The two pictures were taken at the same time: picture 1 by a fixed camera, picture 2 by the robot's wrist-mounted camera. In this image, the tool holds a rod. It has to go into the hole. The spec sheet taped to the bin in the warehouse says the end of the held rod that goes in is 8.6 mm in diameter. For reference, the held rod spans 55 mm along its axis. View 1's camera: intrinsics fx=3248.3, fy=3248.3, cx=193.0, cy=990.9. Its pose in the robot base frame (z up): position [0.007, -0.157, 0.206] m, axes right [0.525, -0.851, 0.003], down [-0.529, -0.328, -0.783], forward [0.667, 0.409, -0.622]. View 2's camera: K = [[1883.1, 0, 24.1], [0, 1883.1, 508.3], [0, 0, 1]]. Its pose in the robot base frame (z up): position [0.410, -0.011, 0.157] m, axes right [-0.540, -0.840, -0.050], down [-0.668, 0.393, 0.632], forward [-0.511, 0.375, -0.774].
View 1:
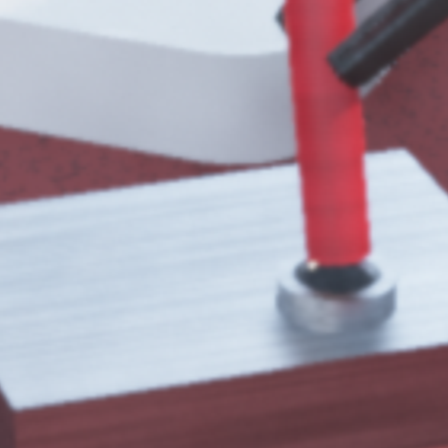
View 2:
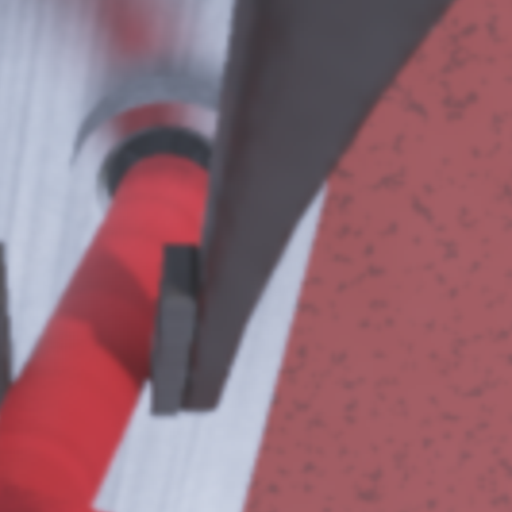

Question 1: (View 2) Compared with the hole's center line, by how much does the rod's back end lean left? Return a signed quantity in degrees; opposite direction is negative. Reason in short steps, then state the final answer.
Tip at [170, 203]
30 mm back along its center line: [67, 412]
If it were straight, that would be at [174, 424]
The difference has a component of 107.2 px left
At about 14.51 px/mm, that's 107.2 / 14.51 = 7.4 mm
Its back end leans asin(7.4 / 30) = 14° that way, so its tip points right
Answer: 14
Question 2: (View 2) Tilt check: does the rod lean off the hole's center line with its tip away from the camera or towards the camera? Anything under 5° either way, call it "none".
none
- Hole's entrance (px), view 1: [337, 273]
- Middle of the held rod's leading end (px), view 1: [339, 256]
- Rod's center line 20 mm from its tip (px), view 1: [326, 96]
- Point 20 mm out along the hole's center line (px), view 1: [342, 125]
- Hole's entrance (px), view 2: [165, 187]
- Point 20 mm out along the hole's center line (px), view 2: [167, 323]
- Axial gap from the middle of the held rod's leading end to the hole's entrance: 2.6 mm
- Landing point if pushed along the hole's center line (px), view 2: [170, 188]
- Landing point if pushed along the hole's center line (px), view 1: [338, 274]
